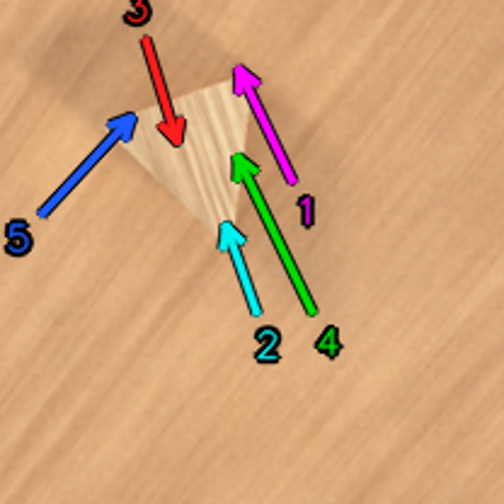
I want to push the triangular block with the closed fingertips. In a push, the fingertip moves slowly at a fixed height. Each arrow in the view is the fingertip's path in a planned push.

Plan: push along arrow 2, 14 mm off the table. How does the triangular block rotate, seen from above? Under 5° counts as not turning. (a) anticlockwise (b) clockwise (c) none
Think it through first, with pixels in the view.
The push goes from [256, 312] to [226, 226].
In the view, it goes mostly up.
The center of mass is at [198, 147].
The push's line passes through the center of mass.
Pushing up, through the center of mass, slides it with almost no turn.
Answer: c
